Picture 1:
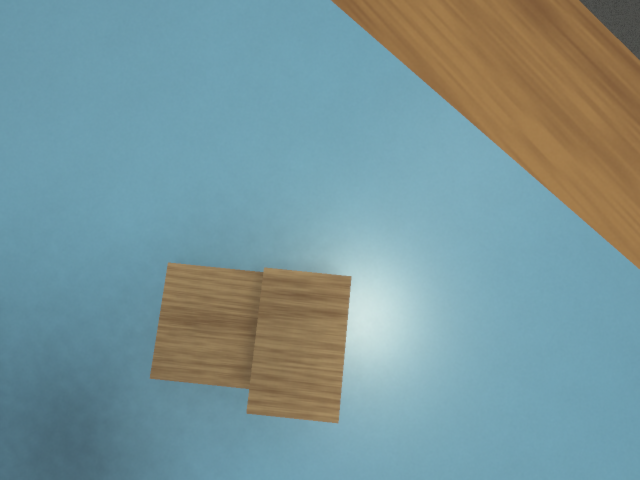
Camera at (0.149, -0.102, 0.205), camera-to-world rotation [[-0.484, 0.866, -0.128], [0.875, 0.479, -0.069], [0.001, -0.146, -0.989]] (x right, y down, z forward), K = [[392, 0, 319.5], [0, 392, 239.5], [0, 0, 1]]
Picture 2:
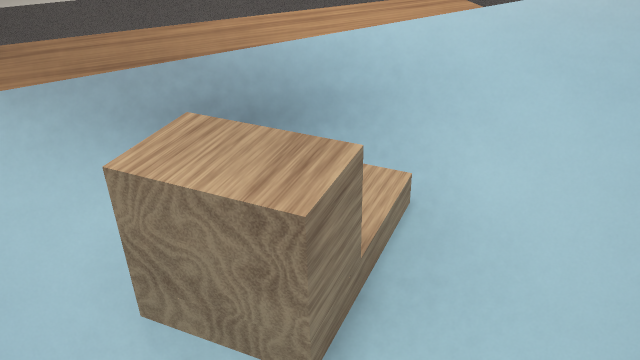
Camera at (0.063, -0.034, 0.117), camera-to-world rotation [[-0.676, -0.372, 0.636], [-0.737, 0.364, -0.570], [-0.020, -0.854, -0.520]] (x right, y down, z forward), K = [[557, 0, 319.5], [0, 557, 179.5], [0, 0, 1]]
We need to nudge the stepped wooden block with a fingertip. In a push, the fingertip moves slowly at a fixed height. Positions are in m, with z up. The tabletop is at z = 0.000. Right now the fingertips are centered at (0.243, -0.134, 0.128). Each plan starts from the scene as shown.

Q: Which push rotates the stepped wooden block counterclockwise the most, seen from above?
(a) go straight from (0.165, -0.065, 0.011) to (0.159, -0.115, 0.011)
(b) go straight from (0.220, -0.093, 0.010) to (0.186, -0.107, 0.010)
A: (a)

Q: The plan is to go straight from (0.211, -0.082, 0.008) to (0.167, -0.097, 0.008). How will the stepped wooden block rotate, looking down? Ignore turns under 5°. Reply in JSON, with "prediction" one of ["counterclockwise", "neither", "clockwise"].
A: {"prediction": "counterclockwise"}

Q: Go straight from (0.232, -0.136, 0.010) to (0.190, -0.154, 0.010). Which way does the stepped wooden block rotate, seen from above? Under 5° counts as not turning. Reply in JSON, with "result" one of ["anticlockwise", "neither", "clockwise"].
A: {"result": "clockwise"}

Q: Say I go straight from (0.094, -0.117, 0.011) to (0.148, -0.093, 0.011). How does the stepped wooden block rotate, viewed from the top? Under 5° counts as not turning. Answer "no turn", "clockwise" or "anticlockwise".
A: clockwise

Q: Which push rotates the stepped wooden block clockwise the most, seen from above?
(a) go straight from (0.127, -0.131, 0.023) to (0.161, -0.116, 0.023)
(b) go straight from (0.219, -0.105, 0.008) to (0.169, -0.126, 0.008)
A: (b)

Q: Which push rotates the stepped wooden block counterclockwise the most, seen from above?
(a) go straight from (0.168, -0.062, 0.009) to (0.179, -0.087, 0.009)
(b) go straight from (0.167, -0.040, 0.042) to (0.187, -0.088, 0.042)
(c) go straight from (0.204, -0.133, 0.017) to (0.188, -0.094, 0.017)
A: (c)

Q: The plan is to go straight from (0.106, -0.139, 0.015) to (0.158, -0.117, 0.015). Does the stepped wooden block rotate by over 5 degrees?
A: No.
